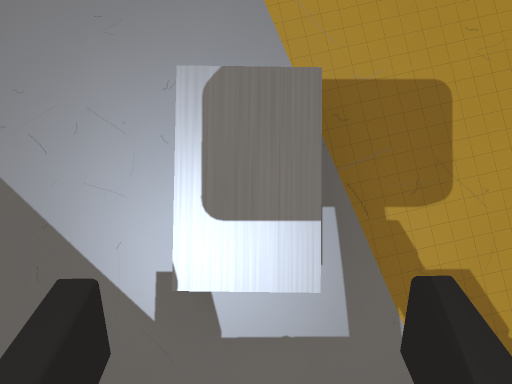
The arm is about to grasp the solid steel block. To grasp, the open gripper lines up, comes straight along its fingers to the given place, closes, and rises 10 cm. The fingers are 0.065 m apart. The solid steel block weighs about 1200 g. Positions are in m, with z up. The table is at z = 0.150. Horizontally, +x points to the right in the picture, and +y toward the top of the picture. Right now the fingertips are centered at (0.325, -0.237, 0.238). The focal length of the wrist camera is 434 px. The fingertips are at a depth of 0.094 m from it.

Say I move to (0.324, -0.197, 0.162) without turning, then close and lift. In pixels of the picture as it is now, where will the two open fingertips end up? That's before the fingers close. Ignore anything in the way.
(170, 168) and (334, 167)

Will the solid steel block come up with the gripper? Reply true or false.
true

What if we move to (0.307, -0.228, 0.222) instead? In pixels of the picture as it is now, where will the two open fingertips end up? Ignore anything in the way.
(58, 268) and (311, 265)

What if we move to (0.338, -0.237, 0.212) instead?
(183, 294) and (416, 292)

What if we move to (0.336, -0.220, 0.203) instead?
(183, 233) and (400, 231)

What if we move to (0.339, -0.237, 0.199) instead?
(192, 286) and (403, 284)

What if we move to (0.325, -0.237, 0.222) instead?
(127, 302) and (382, 299)
